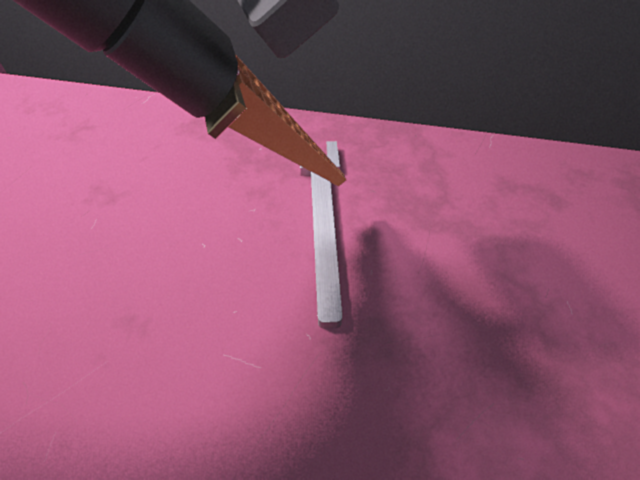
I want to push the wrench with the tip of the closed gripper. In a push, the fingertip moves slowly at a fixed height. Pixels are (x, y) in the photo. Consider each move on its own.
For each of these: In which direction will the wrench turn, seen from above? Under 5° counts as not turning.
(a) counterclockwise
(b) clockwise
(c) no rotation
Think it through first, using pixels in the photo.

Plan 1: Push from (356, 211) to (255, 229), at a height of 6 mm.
Center of mass: (322, 211)
Looking along the push, its line passes 8 mm left of the center of mass.
Pushing on the left turns it clockwise.
Answer: b

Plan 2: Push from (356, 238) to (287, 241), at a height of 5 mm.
Center of mass: (322, 211)
Looking along the push, its line passes 31 mm left of the center of mass.
Pushing on the left turns it clockwise.
Answer: b
